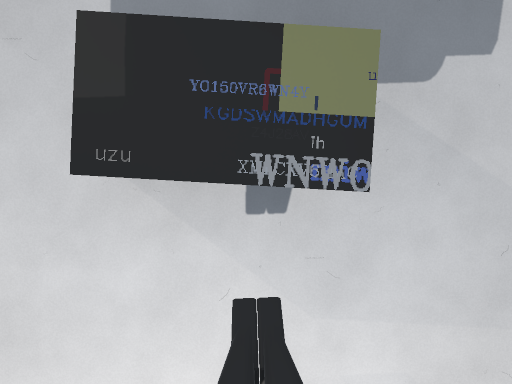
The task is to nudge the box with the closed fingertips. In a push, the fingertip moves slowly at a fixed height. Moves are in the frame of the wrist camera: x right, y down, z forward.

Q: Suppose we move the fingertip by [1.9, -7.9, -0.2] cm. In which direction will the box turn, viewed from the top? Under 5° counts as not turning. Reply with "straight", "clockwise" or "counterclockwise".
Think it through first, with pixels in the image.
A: The push goes from [256, 309] to [309, 86].
In the image, it goes mostly up.
The center of mass is at [229, 115].
The push's line passes right of the center of mass.
Pushing up, right of the center of mass, turns it counterclockwise.
Answer: counterclockwise

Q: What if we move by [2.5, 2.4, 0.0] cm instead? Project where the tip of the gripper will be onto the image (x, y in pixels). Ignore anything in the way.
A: [325, 376]

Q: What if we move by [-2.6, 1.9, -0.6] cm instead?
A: [180, 369]

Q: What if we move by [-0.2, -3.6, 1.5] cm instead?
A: [253, 208]

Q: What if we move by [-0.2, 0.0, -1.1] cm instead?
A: [251, 320]
